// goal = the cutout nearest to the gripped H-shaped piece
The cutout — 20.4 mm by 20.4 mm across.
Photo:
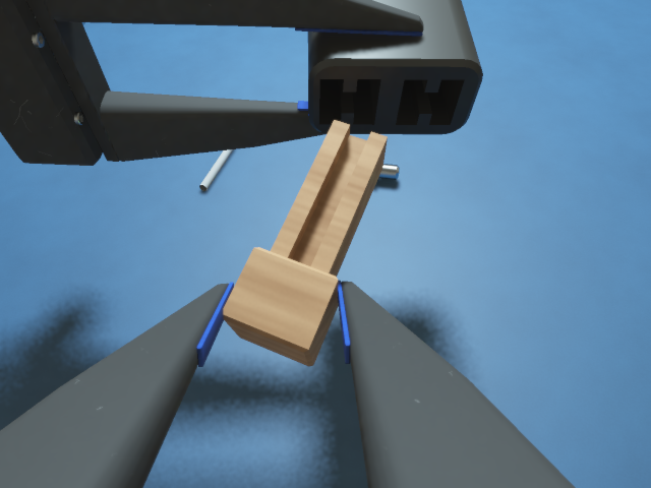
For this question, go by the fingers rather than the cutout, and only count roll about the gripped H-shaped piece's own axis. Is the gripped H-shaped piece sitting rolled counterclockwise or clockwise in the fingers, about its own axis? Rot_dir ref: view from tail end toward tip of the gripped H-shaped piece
Counterclockwise
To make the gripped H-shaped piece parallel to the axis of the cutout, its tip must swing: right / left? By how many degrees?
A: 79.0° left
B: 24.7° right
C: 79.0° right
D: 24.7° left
D
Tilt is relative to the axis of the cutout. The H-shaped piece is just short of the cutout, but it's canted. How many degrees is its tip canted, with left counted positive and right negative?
-24.7°
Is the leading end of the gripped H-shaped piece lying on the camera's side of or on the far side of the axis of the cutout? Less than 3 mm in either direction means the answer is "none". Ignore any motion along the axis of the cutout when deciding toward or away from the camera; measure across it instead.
none
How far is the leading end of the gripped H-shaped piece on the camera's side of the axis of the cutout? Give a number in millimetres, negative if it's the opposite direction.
-1
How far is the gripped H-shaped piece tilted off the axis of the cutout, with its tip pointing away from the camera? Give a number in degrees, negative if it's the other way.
-8.2
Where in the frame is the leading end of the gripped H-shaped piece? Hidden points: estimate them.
(359, 144)
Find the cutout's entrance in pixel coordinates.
(348, 103)
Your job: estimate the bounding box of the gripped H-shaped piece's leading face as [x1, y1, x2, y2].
[334, 121, 387, 165]
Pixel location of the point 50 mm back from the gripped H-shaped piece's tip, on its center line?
(299, 277)
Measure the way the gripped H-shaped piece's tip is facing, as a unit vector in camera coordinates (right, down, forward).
[0.38, -0.86, 0.35]
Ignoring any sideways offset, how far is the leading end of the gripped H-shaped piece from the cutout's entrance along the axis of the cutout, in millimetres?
20 mm
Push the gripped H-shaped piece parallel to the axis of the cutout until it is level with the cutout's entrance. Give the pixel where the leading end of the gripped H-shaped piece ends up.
(356, 103)
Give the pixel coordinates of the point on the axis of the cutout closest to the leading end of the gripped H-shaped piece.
(351, 143)
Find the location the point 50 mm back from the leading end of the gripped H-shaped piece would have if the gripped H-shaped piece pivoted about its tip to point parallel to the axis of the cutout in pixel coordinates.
(370, 277)
